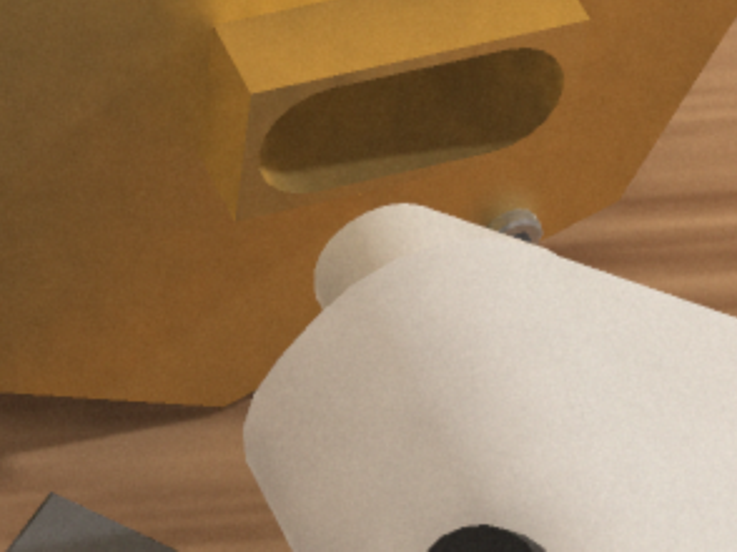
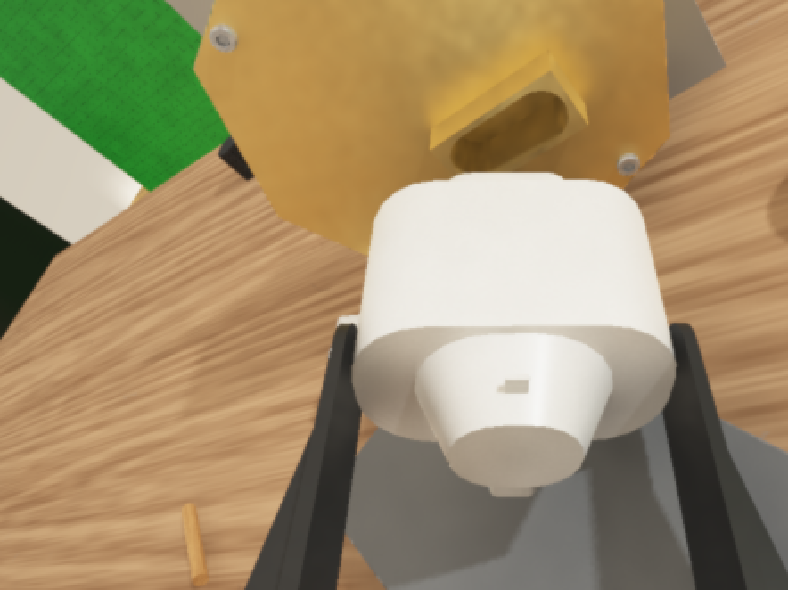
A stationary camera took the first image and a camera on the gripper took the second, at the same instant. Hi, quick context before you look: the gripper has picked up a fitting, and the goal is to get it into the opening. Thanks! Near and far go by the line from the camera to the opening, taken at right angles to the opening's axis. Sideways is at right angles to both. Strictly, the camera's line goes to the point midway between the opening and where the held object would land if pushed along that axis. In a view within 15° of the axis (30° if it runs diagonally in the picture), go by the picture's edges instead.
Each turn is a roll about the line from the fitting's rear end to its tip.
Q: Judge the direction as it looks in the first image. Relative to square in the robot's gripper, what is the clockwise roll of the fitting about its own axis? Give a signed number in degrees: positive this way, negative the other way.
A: 0

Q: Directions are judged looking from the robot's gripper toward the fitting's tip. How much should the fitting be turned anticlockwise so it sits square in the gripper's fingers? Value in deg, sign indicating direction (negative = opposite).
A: 0
